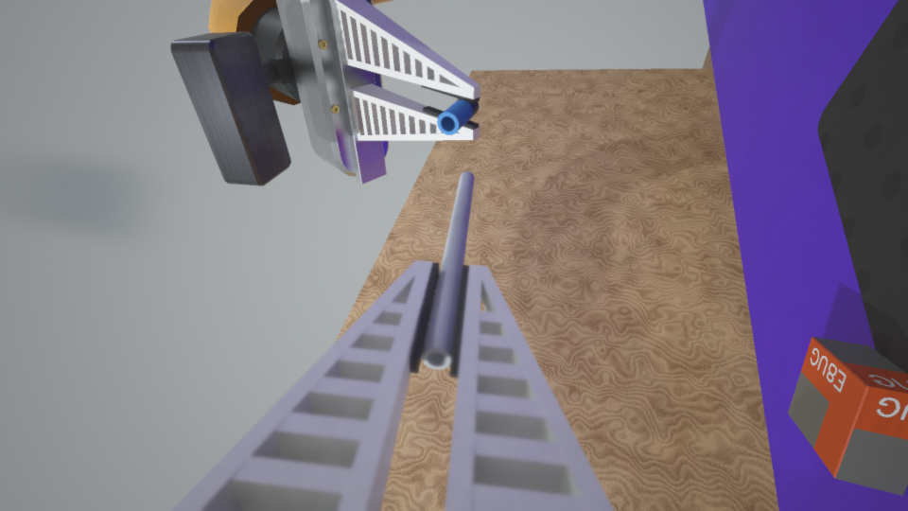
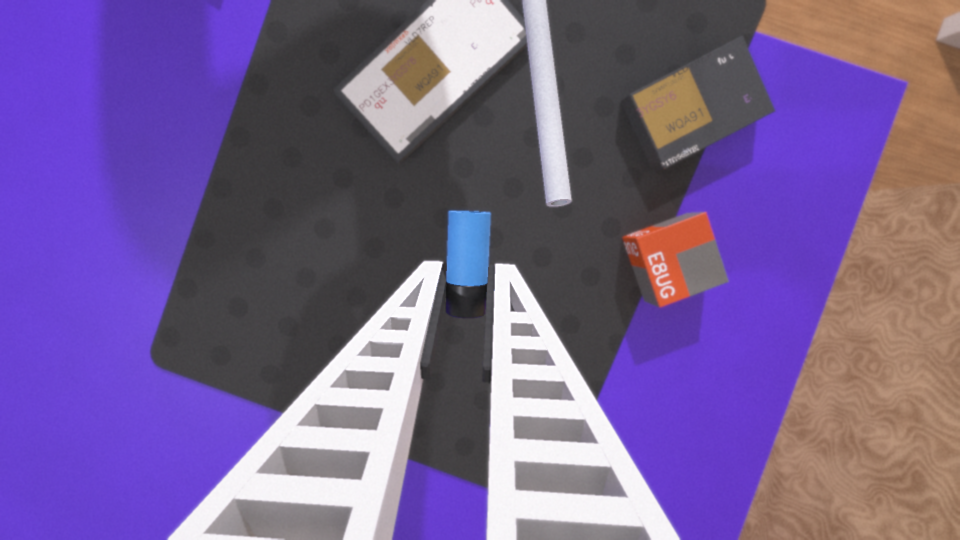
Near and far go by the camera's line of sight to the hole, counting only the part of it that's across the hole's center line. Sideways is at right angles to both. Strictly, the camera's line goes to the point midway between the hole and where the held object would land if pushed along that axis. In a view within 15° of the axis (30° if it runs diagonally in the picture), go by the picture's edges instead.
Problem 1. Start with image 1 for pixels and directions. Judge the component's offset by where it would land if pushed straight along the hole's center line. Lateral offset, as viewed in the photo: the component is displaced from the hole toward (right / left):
Right
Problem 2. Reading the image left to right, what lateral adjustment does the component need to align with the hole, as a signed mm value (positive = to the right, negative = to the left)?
-21.3 mm
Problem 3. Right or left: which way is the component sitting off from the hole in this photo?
right
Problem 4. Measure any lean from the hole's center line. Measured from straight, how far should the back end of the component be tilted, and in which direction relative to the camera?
18°, away from the camera
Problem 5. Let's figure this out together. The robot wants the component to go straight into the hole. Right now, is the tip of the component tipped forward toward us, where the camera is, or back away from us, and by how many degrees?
Back away from us, 18 degrees.
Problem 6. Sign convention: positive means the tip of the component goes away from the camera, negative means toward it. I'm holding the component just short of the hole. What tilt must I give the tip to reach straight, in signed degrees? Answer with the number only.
-18
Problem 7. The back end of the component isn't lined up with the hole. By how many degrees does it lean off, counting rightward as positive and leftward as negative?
+8°
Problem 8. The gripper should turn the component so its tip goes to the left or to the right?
So the tip goes to the right.
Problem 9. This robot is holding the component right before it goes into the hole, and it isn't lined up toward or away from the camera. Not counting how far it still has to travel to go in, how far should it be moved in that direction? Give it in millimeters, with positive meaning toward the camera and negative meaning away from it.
+10.4 mm
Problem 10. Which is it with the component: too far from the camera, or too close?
Too far from the camera, 10.4 mm.
